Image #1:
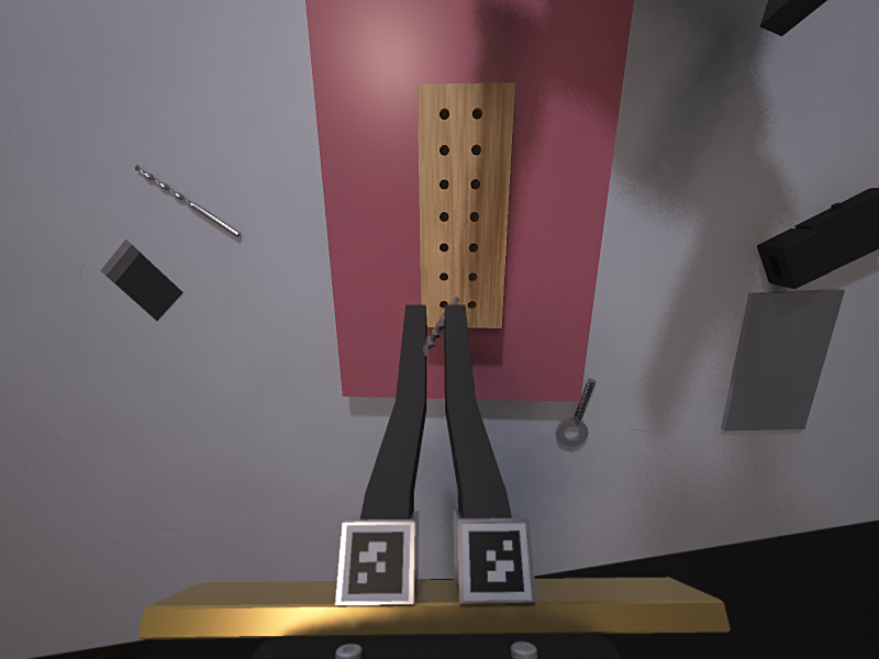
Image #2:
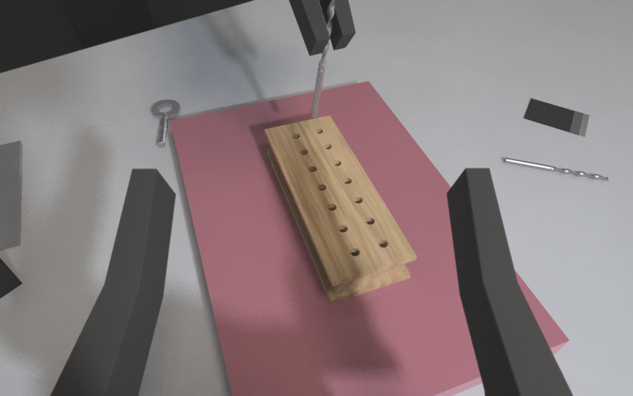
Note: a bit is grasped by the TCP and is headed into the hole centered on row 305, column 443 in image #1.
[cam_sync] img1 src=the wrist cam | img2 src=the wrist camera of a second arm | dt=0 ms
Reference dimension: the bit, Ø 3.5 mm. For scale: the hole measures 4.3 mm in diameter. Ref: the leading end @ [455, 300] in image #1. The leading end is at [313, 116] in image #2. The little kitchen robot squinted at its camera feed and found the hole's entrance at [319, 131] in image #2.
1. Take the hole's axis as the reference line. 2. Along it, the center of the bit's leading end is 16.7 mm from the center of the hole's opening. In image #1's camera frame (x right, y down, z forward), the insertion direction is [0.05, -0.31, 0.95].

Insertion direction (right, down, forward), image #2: [-0.02, 0.66, 0.75]
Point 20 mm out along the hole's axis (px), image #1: [442, 316]
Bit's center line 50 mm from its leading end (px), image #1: [433, 337]
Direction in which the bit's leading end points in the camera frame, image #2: [-0.14, 0.70, 0.71]
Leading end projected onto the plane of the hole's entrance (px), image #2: [313, 140]
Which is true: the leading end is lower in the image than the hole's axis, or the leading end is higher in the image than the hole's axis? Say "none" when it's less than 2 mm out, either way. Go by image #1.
Higher
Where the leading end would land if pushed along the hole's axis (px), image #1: [455, 292]
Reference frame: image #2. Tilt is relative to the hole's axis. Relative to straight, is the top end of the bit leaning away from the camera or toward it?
It leans 3 degrees away from the camera.
